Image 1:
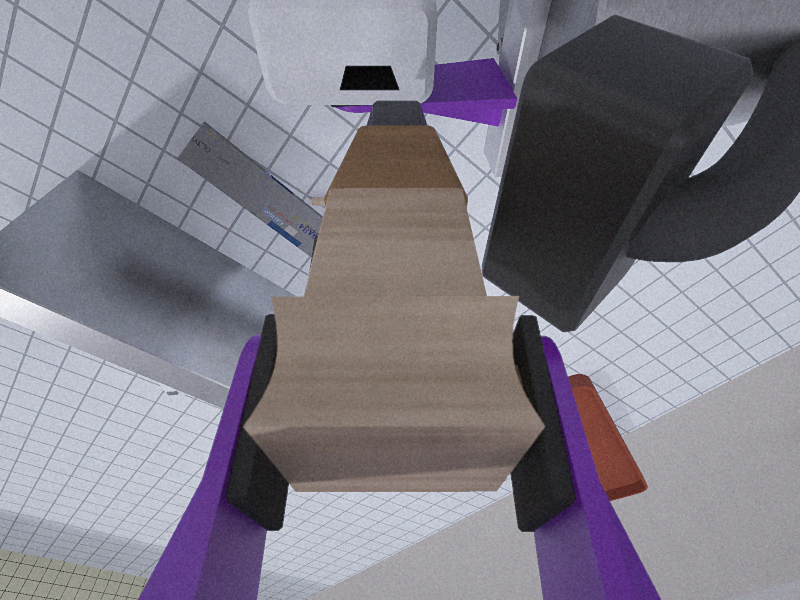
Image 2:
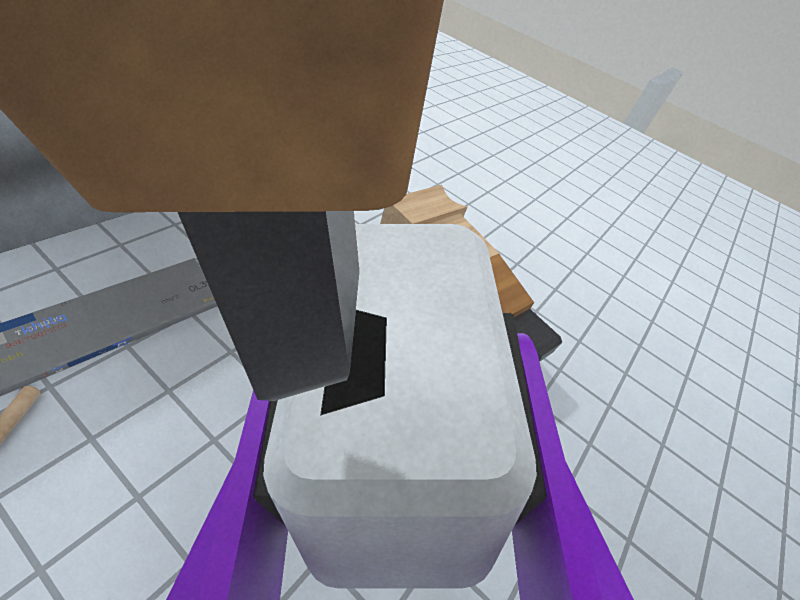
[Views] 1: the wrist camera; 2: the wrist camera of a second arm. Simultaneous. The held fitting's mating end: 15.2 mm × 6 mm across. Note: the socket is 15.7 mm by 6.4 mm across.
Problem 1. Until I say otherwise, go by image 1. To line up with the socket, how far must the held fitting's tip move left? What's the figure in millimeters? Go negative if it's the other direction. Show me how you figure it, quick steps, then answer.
Tip at (397, 110), socket at (369, 78)
Gap along the axis ≈ 11.7 mm
Pushed straight in, it lands at (397, 85)
Its miss has a component of 28.7 px right
Scale that way ≈ 3.93 px/mm
Offset = 28.7 / 3.93 = 7.3 mm
Answer: +7.3

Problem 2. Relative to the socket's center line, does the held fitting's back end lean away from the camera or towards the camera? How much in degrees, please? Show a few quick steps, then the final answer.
If it were straight, the held fitting would be seen about 30° from end-on
It's seen about 31° from end-on
Its back end leans 31 - 30 = 1° away from the camera, so its tip points towards the camera
Answer: away, 1°

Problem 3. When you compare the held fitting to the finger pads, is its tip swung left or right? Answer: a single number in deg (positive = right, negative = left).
0

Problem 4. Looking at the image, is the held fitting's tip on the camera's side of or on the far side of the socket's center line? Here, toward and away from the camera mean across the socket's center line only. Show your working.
Image 1: tip at (397, 110), socket at (369, 78)
Image 2: tip at (320, 333), socket at (357, 353)
Let g be the gap along the axis, d the offset away from image 1's camera, and s the offset to the right in image 1
s ≈ 7.3 mm
In image 1 it looks 6.0 mm out along the axis: 0.46 g + 0.89 d - 0.06 s = 6.0
In image 2 it looks 2.0 mm out along the axis: 0.63 g + 0.18 d - 0.76 s = 2.0
Solving: g = 11.6 mm, d = 1.2 mm
Answer: far side

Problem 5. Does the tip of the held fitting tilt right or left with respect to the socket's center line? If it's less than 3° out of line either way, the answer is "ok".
ok
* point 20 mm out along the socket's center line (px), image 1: (364, 123)
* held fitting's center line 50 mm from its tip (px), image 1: (396, 270)
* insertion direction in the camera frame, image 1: [0.00, -0.81, 0.59]
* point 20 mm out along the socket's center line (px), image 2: (340, 198)
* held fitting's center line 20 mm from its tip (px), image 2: (267, 74)
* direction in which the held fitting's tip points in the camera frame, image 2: [0.01, 0.71, 0.71]
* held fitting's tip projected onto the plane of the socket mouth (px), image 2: (335, 409)
